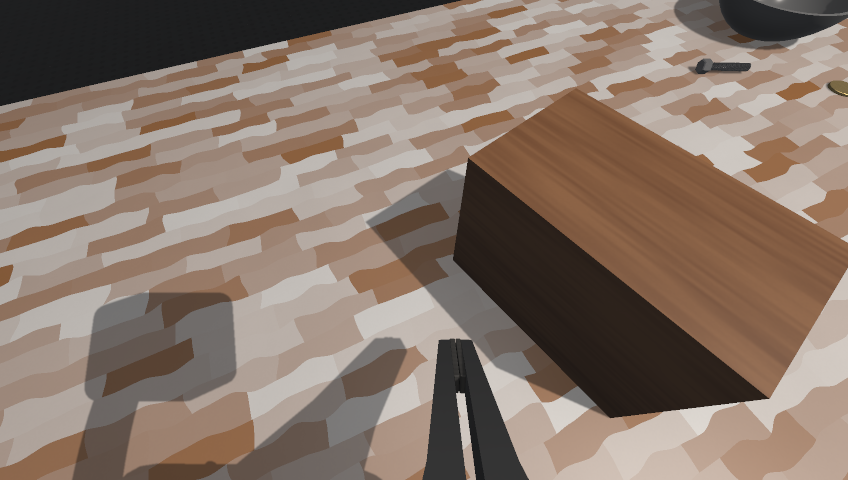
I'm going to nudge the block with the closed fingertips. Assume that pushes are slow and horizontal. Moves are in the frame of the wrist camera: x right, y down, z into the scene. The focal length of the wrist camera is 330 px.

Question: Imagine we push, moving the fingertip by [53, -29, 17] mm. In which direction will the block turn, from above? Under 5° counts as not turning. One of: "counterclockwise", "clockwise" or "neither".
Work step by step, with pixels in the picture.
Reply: The push goes from [454, 346] to [583, 259].
In the picture, it goes mostly right.
The center of mass is at [593, 256]. Projected to the push's height, it's at [596, 253].
The push's line passes through the center of mass.
Pushing right, through the center of mass, slides it with almost no turn.
Answer: neither

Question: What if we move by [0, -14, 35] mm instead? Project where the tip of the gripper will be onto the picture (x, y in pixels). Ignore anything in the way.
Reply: [447, 290]

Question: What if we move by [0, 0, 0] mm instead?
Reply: [454, 346]

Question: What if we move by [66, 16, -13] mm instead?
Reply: [673, 413]
